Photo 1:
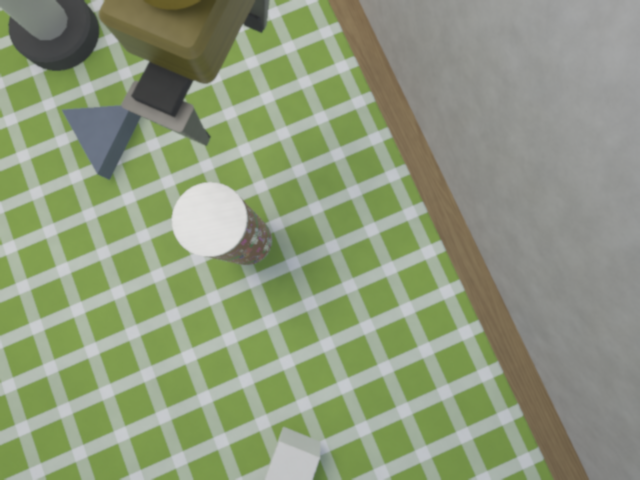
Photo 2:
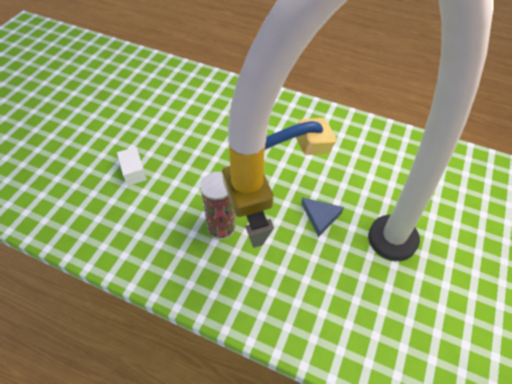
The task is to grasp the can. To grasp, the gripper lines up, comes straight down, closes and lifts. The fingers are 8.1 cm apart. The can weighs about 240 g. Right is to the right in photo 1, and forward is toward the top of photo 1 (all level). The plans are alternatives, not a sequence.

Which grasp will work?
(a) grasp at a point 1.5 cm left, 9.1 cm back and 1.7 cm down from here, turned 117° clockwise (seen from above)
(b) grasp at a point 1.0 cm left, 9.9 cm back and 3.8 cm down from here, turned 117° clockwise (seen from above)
(b)
